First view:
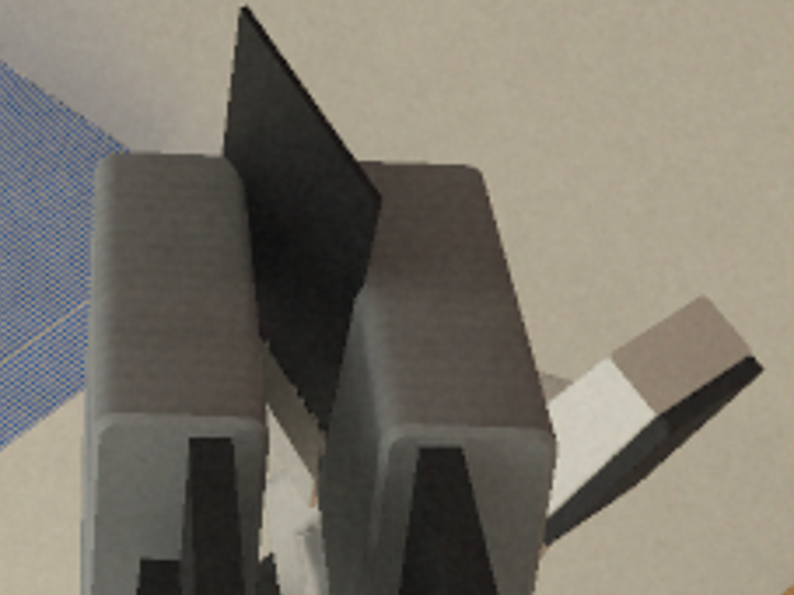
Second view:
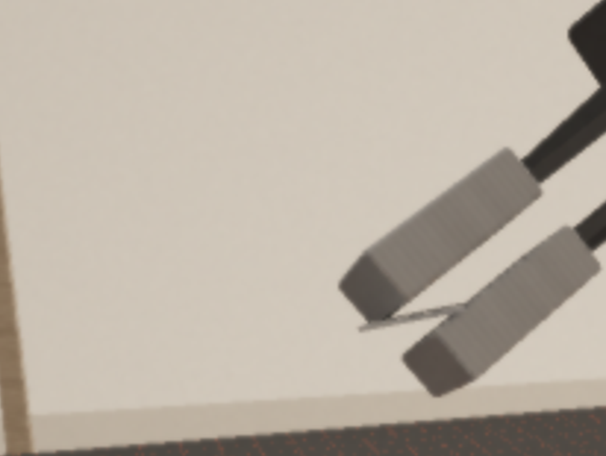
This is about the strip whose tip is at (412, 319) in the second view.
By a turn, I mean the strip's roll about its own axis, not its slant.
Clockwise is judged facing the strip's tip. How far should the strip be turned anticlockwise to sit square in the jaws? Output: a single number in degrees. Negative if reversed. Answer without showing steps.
27.3
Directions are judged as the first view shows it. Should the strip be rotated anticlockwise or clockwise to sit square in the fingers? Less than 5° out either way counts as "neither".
clockwise
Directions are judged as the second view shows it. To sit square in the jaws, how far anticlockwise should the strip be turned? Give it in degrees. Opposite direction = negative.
27.3
